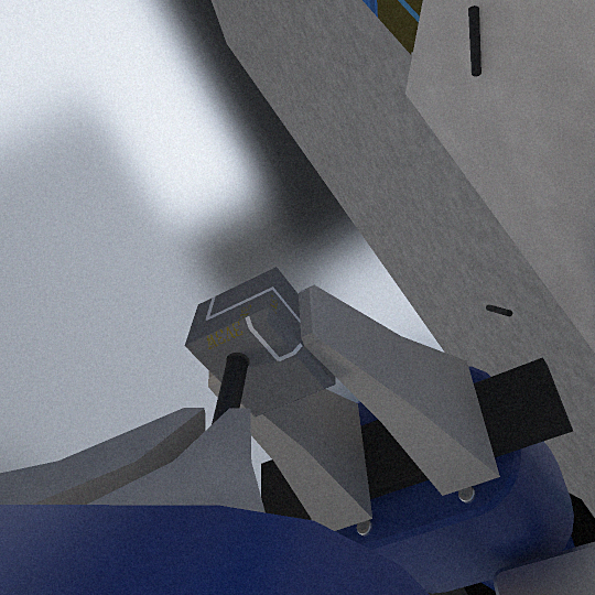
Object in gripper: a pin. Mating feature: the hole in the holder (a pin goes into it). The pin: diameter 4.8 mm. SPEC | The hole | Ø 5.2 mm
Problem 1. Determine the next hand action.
It's lined up and straight, so push it straight in.
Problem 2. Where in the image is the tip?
(237, 363)
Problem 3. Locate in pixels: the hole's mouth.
(238, 360)
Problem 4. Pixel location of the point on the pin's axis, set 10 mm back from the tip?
(229, 398)
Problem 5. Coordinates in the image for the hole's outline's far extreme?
(236, 369)
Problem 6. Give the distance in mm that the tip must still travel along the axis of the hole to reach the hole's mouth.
1 mm
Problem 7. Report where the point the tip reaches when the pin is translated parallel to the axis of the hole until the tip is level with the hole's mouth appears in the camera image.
(237, 360)
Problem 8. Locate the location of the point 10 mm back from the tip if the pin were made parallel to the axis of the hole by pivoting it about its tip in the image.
(229, 398)
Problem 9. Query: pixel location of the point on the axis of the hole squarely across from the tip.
(237, 363)
